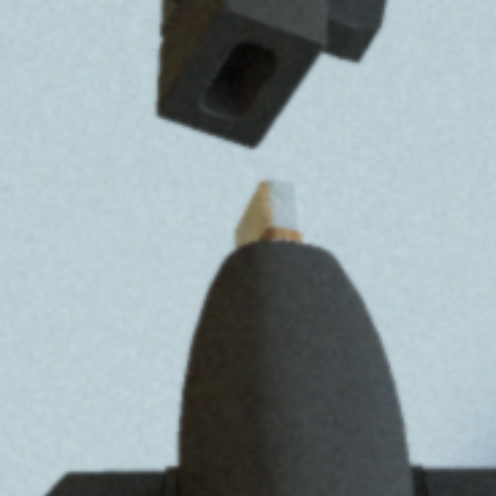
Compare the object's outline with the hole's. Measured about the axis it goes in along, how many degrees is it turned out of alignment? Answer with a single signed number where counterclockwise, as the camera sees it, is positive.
+6.2 degrees
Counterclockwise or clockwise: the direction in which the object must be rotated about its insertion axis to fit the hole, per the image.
clockwise
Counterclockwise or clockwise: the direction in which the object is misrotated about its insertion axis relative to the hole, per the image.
counterclockwise
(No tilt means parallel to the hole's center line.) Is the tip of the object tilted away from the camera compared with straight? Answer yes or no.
no
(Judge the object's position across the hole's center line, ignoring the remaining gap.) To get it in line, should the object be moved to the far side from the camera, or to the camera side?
To the camera side, 0.7 mm.
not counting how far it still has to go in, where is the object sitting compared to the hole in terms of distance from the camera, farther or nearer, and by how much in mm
farther, 0.7 mm
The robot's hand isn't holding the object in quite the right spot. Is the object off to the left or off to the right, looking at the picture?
It's off to the right.
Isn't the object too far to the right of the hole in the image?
Yes
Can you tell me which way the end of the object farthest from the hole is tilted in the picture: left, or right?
Right
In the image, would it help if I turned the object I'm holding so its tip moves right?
Yes
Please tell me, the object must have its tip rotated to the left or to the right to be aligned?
To the right.
